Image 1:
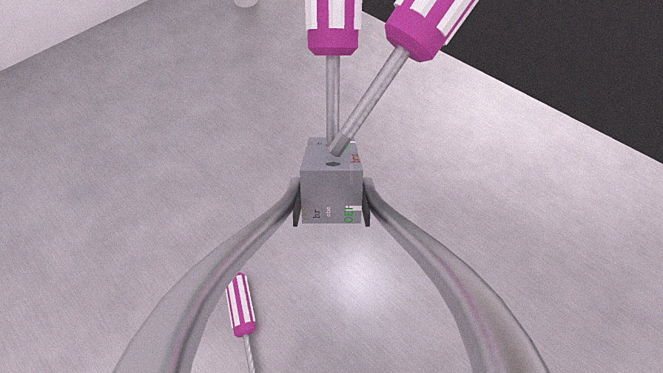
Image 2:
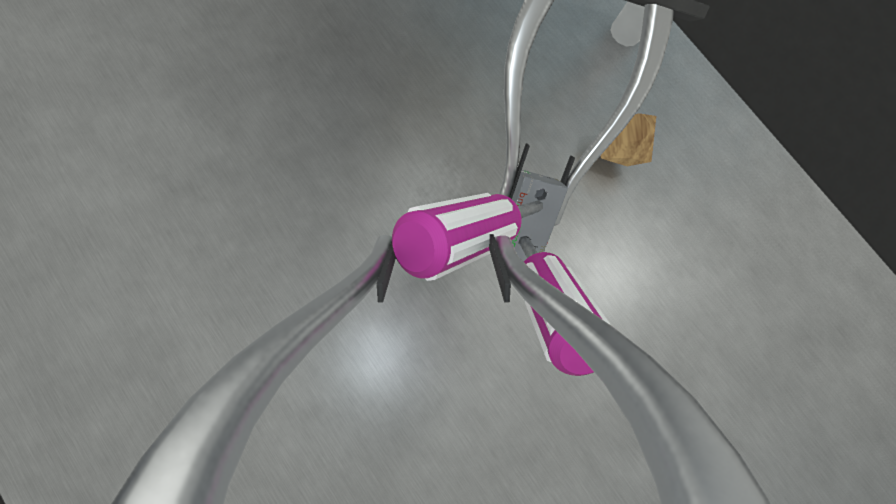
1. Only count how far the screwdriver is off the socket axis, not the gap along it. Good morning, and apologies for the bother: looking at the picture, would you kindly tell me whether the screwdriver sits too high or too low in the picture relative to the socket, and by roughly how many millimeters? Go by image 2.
Too low, by 6 mm
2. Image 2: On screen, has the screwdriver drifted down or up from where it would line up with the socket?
Down
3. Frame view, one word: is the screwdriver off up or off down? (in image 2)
down
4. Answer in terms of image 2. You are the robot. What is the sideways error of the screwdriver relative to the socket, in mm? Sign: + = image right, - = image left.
-2 mm
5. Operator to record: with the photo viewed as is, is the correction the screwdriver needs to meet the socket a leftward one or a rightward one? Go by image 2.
Rightward
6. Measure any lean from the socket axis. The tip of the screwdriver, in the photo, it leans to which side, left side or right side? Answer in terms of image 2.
right
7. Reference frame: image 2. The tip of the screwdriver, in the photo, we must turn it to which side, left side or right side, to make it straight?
left
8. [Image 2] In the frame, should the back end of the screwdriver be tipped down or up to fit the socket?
down
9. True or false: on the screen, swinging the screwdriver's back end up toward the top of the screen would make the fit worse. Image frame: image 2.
True
